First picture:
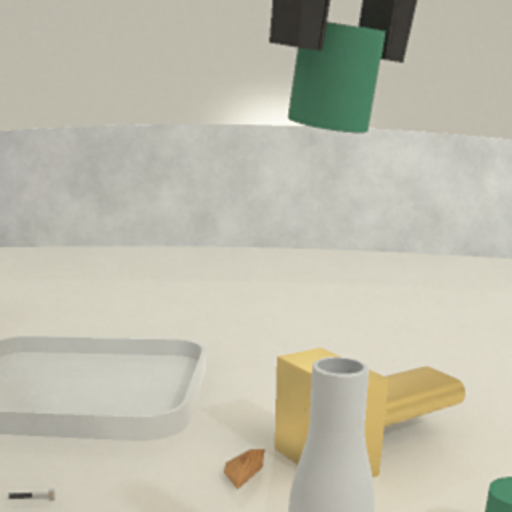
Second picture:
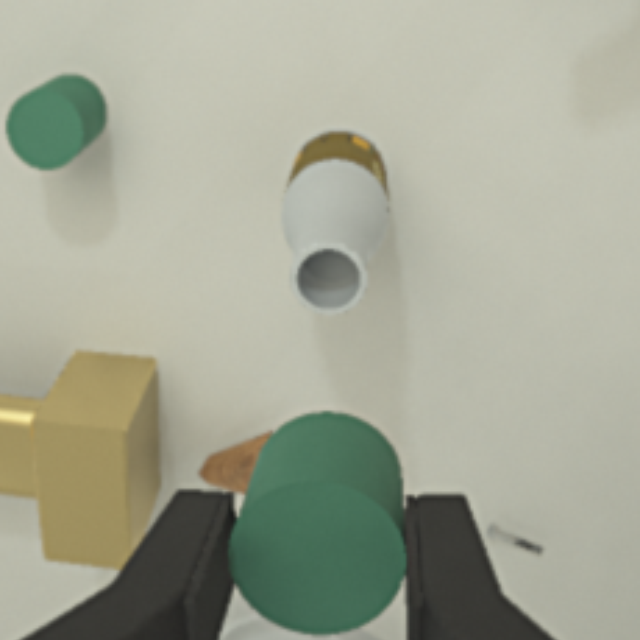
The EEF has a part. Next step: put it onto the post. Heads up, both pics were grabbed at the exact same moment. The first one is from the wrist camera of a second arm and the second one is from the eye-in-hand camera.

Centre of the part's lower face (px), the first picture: (327, 124)
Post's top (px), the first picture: (340, 365)
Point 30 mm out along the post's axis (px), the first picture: (346, 262)
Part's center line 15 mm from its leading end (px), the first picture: (336, 70)
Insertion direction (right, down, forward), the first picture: [-0.02, 0.93, 0.37]
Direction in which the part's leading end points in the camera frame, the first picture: [-0.14, 0.87, 0.47]
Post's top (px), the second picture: (328, 279)
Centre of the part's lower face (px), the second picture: (328, 479)
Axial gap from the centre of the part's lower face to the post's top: 67.1 mm
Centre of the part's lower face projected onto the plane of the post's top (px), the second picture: (339, 312)
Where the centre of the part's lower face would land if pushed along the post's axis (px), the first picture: (318, 359)

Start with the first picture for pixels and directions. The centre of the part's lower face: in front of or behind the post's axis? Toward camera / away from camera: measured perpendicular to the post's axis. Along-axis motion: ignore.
Behind

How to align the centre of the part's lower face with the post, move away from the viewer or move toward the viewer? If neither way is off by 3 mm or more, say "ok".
Toward

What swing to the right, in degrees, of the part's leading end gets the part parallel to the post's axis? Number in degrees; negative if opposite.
7

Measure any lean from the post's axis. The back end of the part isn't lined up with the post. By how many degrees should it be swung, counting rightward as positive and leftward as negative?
-7°

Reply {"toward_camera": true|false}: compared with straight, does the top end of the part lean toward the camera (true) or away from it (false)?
{"toward_camera": true}
